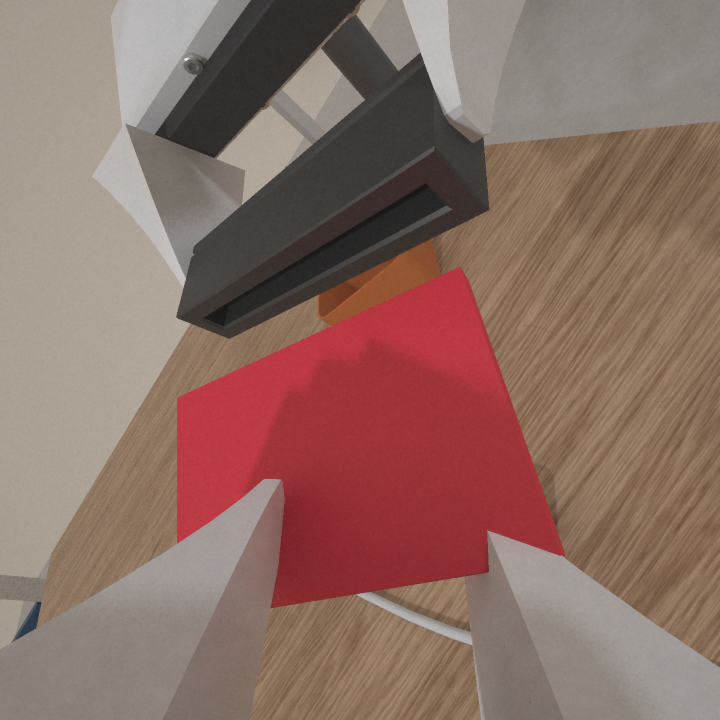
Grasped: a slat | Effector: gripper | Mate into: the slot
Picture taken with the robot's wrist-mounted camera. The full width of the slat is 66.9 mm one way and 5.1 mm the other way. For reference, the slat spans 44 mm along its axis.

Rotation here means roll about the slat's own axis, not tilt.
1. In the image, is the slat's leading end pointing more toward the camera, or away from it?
Away
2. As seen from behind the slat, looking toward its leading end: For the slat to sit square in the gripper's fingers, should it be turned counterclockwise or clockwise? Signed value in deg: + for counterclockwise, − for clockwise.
-28
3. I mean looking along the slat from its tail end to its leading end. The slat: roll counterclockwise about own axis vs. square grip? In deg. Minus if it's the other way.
28
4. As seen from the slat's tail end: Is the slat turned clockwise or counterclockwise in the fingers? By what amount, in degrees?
Counterclockwise, 28 degrees
